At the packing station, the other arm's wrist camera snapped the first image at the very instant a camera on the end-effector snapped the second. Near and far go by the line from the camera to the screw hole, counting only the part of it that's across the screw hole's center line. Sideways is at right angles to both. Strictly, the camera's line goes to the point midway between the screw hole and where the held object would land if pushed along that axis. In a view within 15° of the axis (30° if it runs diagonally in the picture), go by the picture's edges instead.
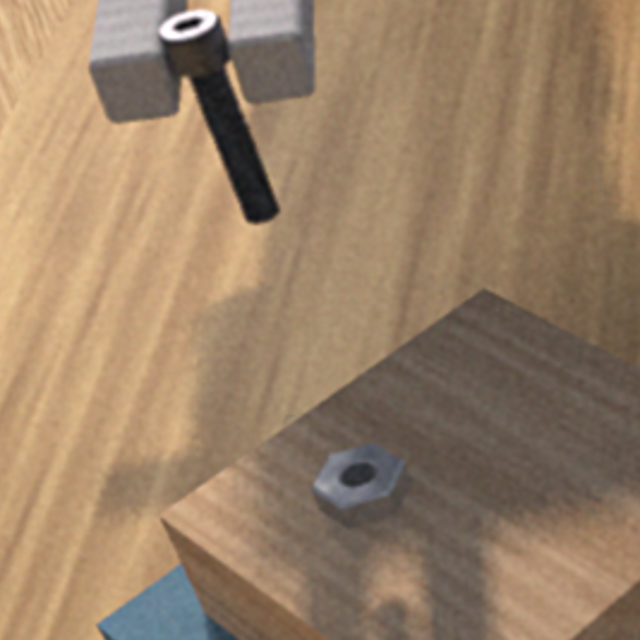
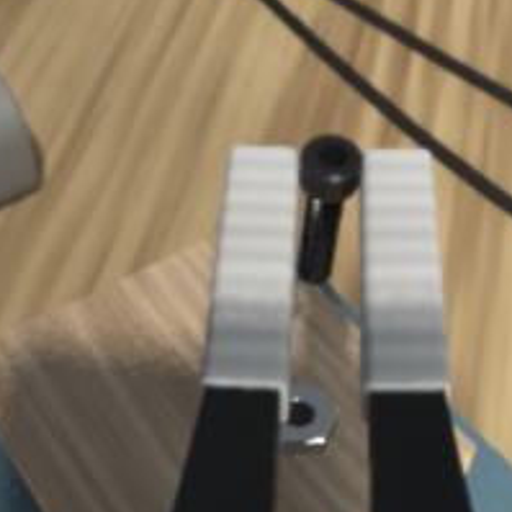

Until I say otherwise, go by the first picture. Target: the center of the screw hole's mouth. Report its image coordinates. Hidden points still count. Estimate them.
(357, 472)
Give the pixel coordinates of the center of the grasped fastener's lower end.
(263, 215)
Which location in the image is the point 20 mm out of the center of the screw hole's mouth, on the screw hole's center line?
(312, 342)
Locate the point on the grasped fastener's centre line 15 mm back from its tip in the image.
(212, 86)
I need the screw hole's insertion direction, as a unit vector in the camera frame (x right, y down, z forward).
[0.10, 0.70, 0.70]
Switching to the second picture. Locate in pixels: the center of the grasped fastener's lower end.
(314, 272)
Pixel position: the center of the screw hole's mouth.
(298, 412)
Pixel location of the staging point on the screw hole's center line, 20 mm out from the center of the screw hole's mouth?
(303, 341)
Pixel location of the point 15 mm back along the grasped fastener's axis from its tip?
(326, 195)
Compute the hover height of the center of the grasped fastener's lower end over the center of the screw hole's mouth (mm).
36.8
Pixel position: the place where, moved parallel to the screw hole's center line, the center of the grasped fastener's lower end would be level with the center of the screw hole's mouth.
(304, 417)
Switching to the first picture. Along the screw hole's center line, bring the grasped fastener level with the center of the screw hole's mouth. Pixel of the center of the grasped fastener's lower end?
(351, 470)
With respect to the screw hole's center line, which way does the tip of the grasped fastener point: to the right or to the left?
Right
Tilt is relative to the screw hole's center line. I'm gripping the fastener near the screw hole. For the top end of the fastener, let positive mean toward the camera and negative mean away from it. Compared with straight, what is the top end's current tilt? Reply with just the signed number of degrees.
-3.2
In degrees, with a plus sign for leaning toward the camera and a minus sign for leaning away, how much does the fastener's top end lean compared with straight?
-3.2°
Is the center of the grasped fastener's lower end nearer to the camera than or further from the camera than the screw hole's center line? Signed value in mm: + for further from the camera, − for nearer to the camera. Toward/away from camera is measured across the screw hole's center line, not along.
0.8
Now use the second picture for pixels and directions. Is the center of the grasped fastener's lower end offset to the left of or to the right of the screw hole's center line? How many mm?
0.8 mm right
